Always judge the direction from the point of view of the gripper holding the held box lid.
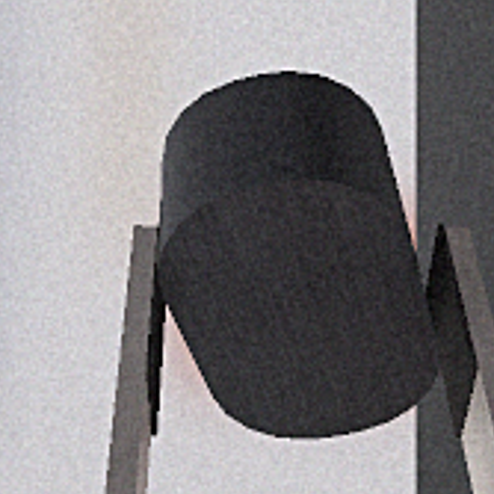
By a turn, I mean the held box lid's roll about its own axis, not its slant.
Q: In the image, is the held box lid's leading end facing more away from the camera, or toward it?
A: Away

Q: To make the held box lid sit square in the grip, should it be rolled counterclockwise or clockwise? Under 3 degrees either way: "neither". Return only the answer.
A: Clockwise

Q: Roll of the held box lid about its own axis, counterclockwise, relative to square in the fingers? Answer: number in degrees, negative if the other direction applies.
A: 17
